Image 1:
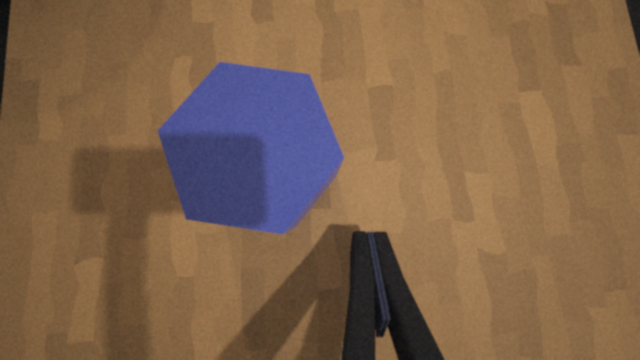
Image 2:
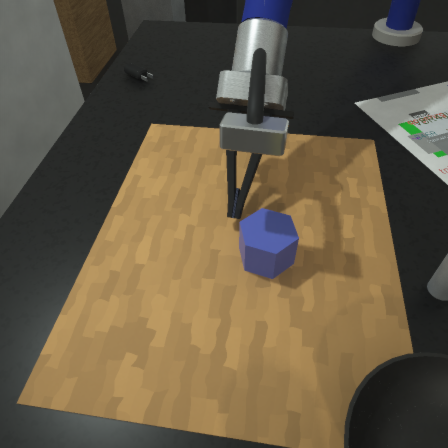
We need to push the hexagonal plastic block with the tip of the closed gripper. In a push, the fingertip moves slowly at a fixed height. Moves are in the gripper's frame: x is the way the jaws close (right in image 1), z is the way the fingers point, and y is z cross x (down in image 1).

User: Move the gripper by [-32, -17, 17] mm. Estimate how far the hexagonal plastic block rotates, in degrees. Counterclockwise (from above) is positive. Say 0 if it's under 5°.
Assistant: 0

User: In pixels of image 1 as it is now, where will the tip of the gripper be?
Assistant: [290, 181]

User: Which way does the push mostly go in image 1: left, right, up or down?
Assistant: left
